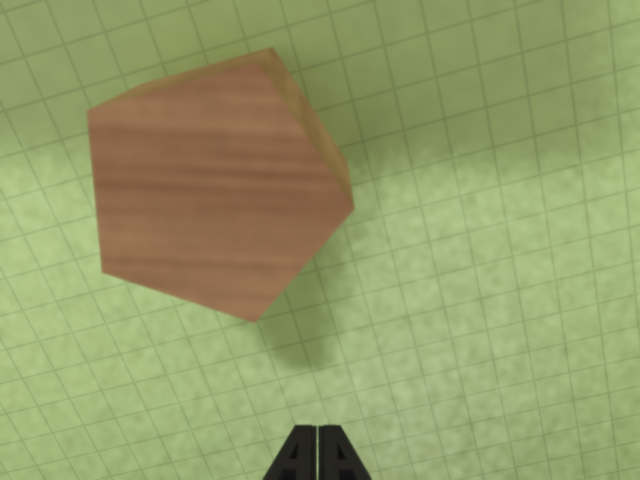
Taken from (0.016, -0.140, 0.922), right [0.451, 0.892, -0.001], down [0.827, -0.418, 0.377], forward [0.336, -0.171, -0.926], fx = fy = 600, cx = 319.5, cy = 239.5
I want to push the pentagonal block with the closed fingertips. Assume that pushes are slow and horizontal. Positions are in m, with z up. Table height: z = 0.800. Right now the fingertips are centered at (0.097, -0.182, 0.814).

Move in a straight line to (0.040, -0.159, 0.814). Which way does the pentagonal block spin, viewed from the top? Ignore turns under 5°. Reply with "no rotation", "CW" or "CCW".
CCW

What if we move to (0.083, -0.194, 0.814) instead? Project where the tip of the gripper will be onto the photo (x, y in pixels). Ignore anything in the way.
(240, 409)

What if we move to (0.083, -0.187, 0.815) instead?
(266, 401)

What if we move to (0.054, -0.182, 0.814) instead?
(221, 282)

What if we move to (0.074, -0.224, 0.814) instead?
(100, 430)
